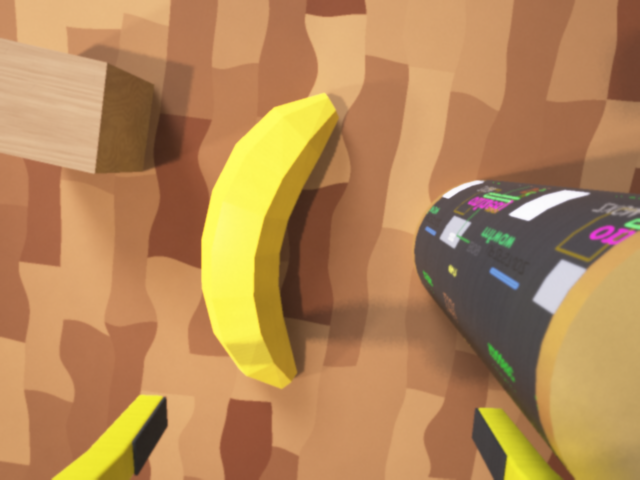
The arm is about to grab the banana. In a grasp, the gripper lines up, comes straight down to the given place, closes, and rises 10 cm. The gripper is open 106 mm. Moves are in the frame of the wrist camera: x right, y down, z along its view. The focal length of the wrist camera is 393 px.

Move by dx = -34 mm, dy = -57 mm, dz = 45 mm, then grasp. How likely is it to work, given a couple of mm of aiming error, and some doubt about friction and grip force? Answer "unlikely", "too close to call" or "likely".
too close to call

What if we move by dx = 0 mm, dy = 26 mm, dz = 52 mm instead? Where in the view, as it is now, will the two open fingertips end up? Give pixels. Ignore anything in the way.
(210, 418) and (431, 426)

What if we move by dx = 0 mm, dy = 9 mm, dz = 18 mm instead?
(185, 415) and (455, 425)

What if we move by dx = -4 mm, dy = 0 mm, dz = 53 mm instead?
(201, 363) and (421, 371)

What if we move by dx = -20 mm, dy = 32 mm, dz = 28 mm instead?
(146, 459) and (399, 469)
